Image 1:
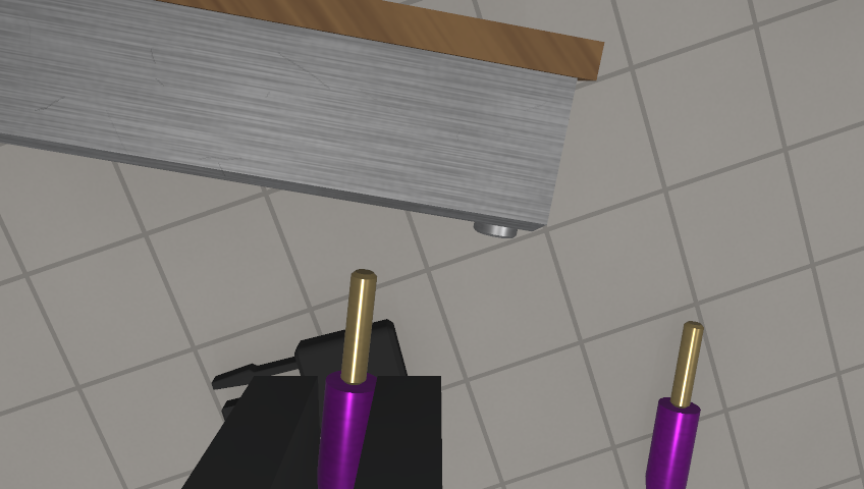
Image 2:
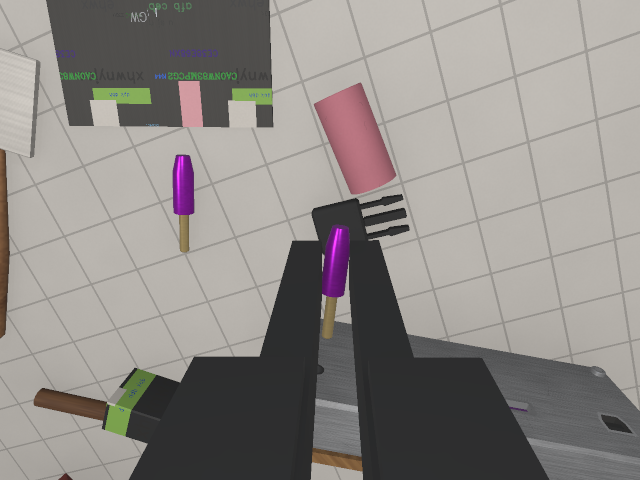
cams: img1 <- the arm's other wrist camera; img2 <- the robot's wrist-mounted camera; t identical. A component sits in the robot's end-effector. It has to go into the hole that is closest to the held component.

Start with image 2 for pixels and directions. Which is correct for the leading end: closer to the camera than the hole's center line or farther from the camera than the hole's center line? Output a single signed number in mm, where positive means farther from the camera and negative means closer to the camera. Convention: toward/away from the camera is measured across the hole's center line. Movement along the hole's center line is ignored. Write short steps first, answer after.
Image 2: leading end at (326, 337), hole at (315, 369)
Image 1: leading end at (364, 271), hole at (390, 190)
Let g be the gap along the axis, d the offset away from image 2's camera, and s the offset to the right in image 2
s ≈ 1.8 mm
In image 2 it looks 11.8 mm out along the axis: 0.81 g + 0.59 d = 11.8
In image 1 it looks 12.8 mm out along the axis: 0.99 g - 0.14 d + 0.01 s = 12.8
Solving: g = 13.2 mm, d = 1.9 mm
Answer: 1.9
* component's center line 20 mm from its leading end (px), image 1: (351, 392)
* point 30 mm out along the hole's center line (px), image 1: (359, 381)
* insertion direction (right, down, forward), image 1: [0.17, -0.97, -0.19]
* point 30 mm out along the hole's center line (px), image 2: (328, 298)
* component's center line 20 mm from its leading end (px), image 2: (333, 287)
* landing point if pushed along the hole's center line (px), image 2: (321, 366)
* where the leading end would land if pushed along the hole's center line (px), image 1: (378, 186)
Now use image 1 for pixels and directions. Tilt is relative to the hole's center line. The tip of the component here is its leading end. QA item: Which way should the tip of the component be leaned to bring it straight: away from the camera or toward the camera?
The tip should be leaned 2° away from the camera.
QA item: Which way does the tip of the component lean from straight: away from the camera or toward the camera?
The tip leans 2° toward the camera.
